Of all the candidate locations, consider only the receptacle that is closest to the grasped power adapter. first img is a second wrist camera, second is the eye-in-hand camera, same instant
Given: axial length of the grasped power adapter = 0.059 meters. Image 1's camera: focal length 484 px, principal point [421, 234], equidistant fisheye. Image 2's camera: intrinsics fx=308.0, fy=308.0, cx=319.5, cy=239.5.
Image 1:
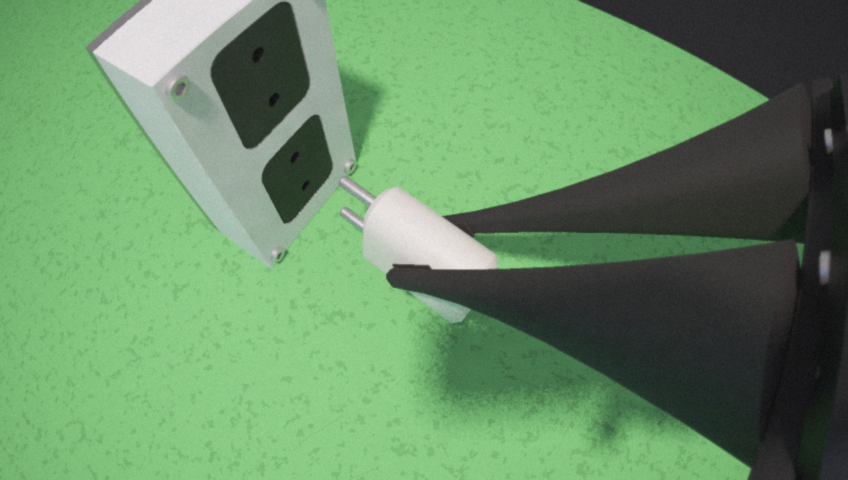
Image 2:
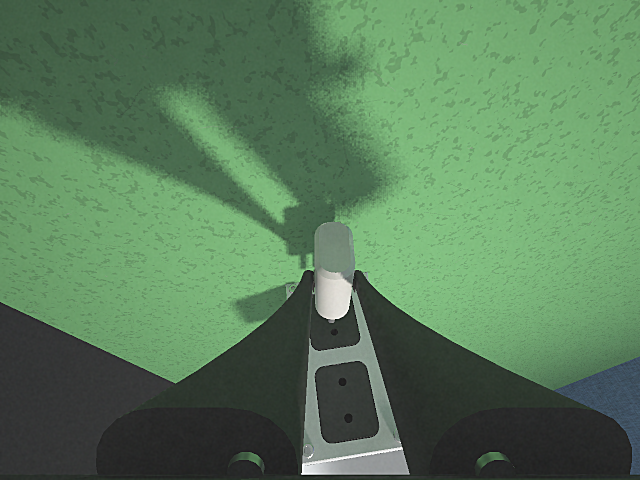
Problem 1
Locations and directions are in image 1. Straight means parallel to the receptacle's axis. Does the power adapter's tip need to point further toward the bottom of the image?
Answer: Yes
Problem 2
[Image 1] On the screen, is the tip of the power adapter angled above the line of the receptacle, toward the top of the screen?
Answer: Yes
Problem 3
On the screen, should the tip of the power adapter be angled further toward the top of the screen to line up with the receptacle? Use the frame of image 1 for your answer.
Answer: No
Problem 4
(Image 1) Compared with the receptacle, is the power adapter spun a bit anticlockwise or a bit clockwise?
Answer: clockwise
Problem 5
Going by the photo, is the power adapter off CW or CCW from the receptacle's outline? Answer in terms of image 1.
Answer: It's off 7.4° CW.
